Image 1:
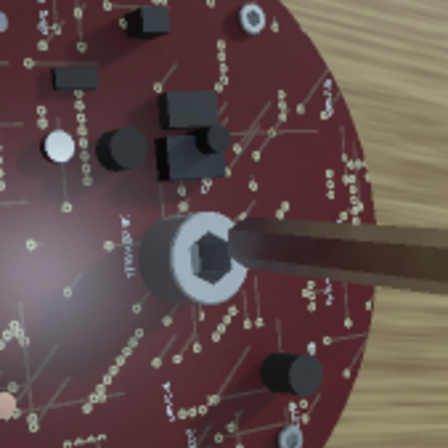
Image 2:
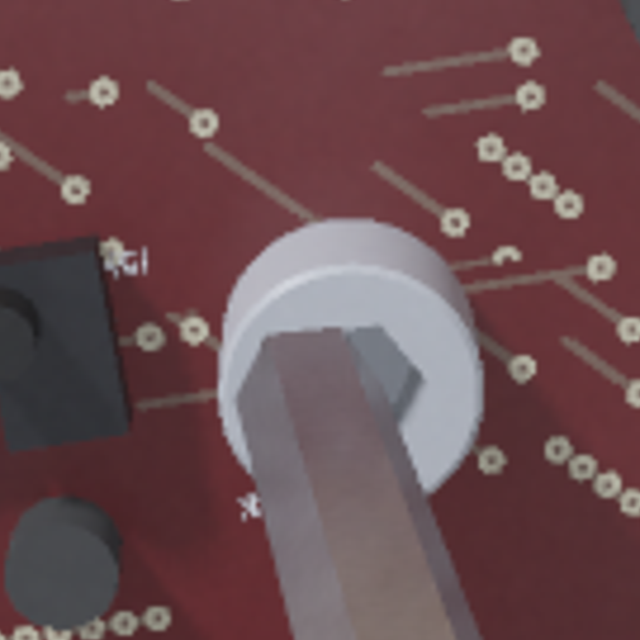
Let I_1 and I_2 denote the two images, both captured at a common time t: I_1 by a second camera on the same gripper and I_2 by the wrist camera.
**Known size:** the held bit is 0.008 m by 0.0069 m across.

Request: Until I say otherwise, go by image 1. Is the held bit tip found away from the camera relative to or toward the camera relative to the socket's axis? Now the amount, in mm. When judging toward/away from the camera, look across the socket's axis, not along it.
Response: away, 2 mm
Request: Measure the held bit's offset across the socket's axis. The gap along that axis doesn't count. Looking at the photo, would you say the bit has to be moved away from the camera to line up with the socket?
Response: No
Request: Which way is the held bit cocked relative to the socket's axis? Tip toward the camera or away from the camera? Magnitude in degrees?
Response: away, 2°
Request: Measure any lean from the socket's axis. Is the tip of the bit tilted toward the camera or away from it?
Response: away
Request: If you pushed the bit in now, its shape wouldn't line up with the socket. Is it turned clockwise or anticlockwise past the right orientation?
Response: It's turned clockwise past it.
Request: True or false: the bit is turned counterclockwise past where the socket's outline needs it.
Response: False
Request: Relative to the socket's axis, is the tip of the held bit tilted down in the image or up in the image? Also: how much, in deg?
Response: up, 5°
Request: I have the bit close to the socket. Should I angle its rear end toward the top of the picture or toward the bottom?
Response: Top
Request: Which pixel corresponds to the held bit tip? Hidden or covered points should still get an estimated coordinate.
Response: (244, 242)
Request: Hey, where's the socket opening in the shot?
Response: (211, 258)
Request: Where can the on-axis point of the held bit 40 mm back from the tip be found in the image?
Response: (419, 259)
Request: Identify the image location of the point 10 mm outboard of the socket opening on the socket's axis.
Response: (246, 256)
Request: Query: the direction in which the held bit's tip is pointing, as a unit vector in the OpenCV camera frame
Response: [-0.52, -0.08, 0.85]
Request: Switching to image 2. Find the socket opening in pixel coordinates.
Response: (351, 395)
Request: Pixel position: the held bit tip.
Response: (307, 389)
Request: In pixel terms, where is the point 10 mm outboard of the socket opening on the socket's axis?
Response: (354, 450)
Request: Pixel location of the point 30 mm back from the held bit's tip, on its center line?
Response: (372, 593)
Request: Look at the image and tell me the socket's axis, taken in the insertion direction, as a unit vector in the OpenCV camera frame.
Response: [-0.05, -0.34, 0.94]
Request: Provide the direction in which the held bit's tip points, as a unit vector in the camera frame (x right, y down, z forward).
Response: [-0.15, -0.36, 0.92]
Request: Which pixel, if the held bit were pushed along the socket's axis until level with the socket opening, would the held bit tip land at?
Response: (307, 357)
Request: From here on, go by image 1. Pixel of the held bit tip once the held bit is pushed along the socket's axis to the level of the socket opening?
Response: (223, 243)
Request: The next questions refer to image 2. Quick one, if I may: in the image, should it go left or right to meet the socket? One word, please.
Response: right
